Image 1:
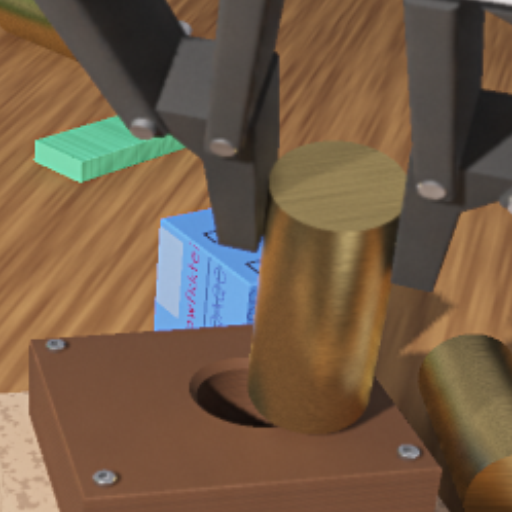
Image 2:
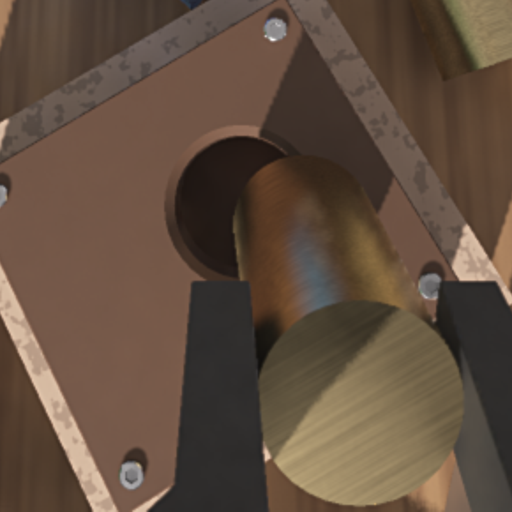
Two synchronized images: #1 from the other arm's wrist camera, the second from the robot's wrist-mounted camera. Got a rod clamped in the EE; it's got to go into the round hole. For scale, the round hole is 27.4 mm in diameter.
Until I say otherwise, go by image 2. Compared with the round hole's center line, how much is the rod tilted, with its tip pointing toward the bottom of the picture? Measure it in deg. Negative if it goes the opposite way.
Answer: -17
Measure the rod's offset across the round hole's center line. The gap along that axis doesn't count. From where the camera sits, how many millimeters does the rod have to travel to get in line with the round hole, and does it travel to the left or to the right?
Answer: 11.8 mm, to the left
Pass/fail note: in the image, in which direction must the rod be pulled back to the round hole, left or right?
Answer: Left
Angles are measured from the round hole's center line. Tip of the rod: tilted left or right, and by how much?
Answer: Left by 3°
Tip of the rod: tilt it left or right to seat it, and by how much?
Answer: Right by 3°
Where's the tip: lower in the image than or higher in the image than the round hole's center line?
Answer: lower
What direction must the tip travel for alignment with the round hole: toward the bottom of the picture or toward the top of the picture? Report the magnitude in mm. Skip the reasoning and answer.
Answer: 3.0 mm up
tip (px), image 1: [308, 388]
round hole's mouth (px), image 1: [257, 391]
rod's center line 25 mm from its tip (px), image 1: [320, 309]
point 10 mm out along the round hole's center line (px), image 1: [260, 353]
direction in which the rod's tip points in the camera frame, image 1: [0.06, 0.67, 0.74]
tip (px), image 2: [303, 224]
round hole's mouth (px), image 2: [242, 205]
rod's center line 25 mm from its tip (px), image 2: [321, 282]
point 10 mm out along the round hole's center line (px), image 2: [241, 209]
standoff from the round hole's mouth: 5.2 mm
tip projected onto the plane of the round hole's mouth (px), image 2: [302, 222]
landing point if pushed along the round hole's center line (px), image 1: [305, 407]
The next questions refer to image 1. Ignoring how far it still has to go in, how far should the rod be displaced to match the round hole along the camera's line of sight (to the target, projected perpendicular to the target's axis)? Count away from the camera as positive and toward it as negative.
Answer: +4.8 mm
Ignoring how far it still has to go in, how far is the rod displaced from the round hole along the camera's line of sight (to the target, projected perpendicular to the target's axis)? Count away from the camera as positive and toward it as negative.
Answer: -4.8 mm
